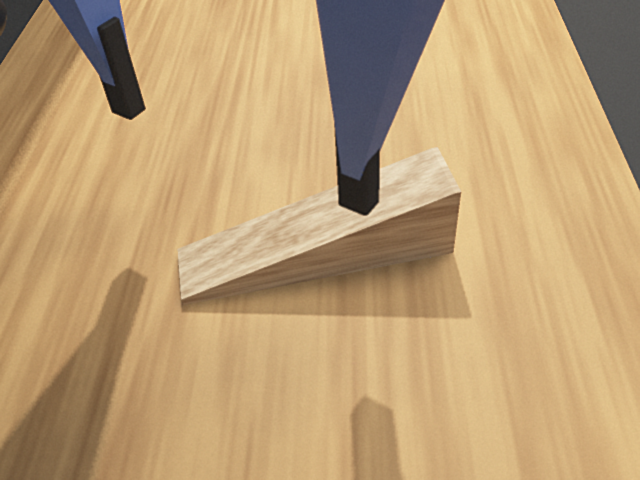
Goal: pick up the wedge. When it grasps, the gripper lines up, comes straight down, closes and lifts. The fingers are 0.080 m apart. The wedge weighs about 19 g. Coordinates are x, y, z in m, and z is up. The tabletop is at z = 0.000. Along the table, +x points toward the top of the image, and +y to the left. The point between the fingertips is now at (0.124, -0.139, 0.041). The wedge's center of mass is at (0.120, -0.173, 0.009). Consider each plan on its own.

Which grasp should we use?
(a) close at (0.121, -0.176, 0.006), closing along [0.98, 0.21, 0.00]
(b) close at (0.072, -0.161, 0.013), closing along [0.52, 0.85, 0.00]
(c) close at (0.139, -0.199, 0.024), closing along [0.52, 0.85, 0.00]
(a)

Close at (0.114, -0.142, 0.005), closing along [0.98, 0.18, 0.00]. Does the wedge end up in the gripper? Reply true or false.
true

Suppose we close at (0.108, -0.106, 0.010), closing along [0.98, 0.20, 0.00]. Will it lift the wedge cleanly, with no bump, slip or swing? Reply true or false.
false
